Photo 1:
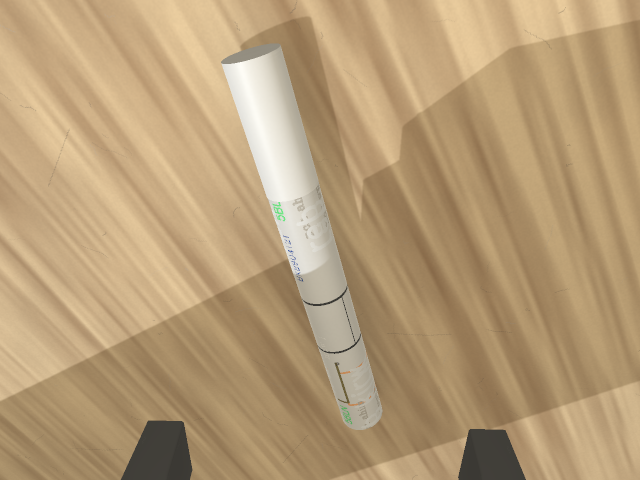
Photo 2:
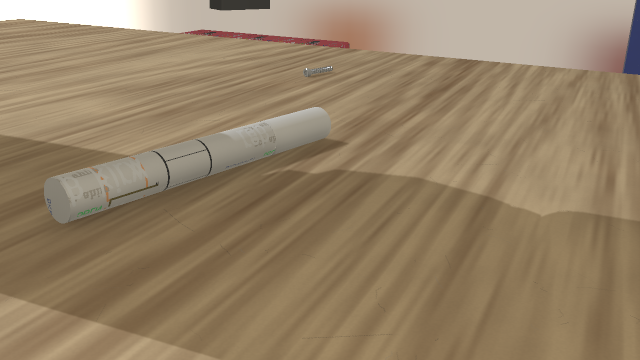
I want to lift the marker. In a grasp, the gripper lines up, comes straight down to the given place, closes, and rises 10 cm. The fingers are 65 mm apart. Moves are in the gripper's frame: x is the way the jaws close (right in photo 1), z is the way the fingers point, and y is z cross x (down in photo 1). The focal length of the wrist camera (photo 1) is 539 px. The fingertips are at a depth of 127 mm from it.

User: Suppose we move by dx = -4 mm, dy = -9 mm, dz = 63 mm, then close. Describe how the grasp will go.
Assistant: It's held firmly, and lifts cleanly.

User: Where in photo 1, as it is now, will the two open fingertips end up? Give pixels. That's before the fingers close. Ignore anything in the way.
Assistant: (217, 265) and (415, 270)

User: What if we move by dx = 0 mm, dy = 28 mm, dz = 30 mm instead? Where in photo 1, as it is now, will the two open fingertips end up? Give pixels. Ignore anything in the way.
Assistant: (222, 423) and (430, 429)

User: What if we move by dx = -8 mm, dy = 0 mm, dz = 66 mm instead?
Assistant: (211, 282) and (401, 286)

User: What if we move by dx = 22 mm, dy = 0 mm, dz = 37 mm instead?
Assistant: (291, 343) and (513, 348)
